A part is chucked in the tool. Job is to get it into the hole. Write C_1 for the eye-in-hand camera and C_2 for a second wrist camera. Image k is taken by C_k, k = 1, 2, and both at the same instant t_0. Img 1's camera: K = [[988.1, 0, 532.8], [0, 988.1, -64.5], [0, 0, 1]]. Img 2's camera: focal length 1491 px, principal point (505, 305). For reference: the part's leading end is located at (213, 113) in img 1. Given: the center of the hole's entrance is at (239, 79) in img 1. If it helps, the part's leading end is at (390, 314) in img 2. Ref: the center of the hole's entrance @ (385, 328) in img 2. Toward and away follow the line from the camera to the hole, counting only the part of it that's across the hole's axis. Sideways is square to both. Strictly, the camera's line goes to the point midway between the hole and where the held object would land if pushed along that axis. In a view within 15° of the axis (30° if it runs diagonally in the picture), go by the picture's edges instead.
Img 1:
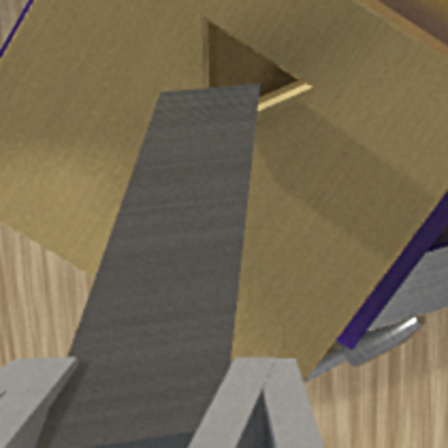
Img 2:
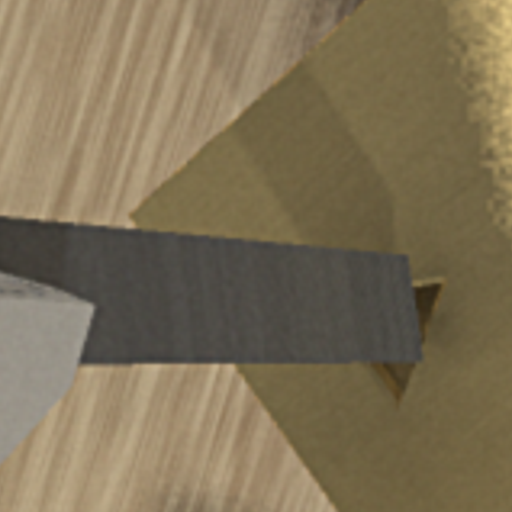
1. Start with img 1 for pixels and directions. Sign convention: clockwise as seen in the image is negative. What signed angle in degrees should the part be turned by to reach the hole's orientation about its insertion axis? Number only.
-34

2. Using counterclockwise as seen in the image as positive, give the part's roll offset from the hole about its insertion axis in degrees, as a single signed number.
34

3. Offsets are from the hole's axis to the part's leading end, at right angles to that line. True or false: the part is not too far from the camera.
False

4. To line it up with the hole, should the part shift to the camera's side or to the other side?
the camera's side

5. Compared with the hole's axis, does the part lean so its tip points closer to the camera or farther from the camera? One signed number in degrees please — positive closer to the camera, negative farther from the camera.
-11

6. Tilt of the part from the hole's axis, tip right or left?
left

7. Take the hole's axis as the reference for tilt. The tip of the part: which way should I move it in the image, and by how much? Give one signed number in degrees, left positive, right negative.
-11°
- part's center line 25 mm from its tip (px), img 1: (195, 196)
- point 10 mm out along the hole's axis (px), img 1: (215, 108)
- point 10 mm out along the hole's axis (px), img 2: (356, 332)
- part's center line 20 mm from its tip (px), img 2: (287, 310)
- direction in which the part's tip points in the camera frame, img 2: [0.53, 0.03, 0.84]
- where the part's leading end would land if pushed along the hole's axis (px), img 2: (406, 312)
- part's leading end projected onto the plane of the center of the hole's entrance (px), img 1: (226, 97)

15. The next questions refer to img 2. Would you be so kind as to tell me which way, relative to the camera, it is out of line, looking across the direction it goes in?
Toward the camera

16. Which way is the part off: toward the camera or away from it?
Toward the camera, 3 mm.
